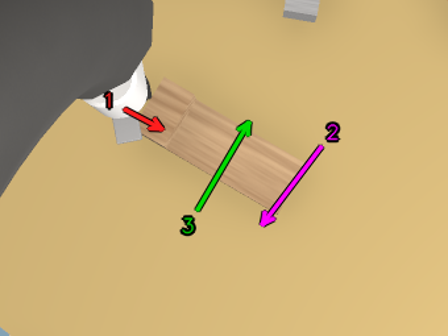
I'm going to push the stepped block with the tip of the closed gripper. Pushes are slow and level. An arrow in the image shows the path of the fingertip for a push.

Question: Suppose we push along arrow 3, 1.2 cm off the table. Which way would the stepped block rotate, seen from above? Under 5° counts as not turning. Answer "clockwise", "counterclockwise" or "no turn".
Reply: counterclockwise
